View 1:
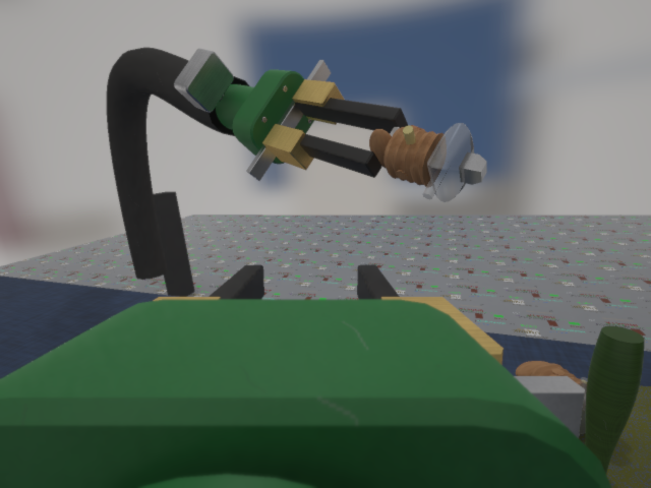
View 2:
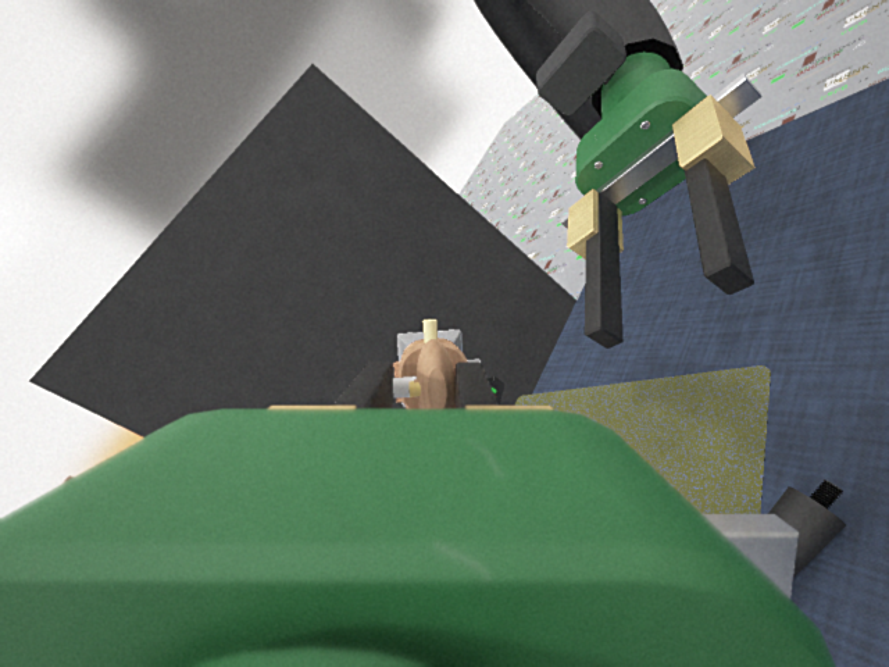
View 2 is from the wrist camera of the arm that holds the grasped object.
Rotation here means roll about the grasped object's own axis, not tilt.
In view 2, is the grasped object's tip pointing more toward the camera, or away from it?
away
